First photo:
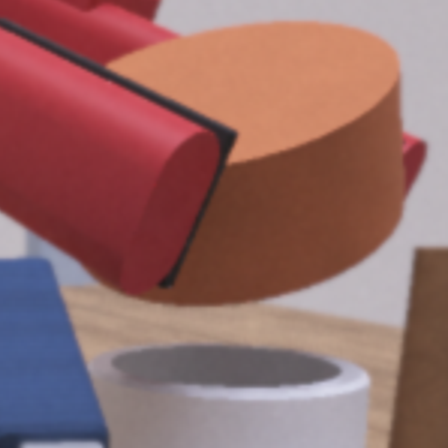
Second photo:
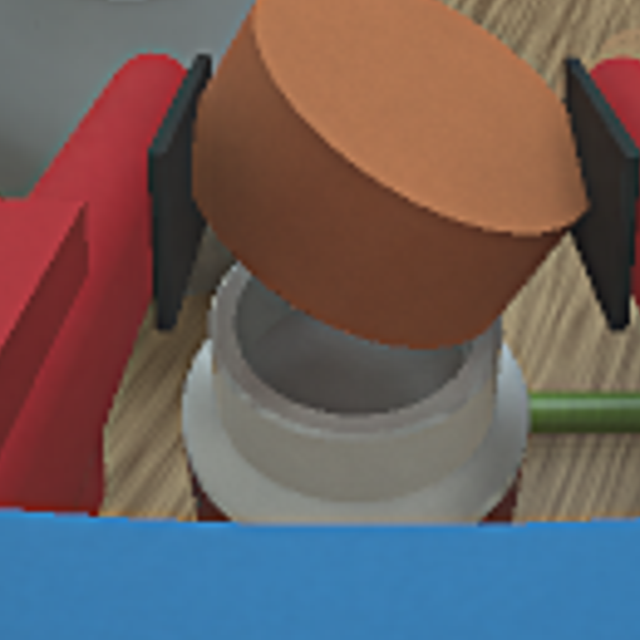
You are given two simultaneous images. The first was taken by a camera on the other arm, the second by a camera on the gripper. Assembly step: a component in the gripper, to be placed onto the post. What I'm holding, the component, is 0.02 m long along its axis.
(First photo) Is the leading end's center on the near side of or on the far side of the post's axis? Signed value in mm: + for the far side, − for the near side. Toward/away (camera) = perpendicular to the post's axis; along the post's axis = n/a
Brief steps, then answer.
The first photo: leading end at (231, 217), post at (223, 364)
The second photo: leading end at (350, 207), post at (355, 318)
Let g be the gap along the axis, d the offset away from the first photo's camera, and s the offset to the right in the first photo
s ≈ 0.4 mm
In the first photo it looks 21.5 mm out along the axis: 0.98 g + 0.18 d = 21.5
In the second photo it looks -0.7 mm across the axis (right is positive): -0.87 d - 0.49 s = -0.7
Solving: g = 21.8 mm, d = 0.6 mm
So: 0.6

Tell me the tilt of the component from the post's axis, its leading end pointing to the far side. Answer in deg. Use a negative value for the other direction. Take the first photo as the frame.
27

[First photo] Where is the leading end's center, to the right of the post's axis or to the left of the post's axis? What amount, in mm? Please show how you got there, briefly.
Leading end at (231, 217), post at (223, 364)
Gap along the axis ≈ 21.7 mm
Pushed straight on, it lands at (225, 363)
Its miss has a component of 2.5 px right
Scale that way ≈ 6.93 px/mm
Offset = 2.5 / 6.93 = 0.4 mm
So: right, 0.4 mm

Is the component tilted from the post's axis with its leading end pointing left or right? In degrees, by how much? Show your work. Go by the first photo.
Leading end at (231, 217)
20 mm back along its center line: (214, 90)
If it were straight, that would be at (237, 76)
The difference has a component of 22.2 px left
At about 7.44 px/mm, that's 22.2 / 7.44 = 3.0 mm
Its top leans asin(3.0 / 20) = 9° that way, so its leading end points right
So: right, 9 degrees
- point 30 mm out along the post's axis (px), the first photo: (231, 160)
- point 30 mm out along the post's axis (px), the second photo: (356, 159)
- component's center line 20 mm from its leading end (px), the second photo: (429, 90)
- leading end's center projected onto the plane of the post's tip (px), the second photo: (350, 318)
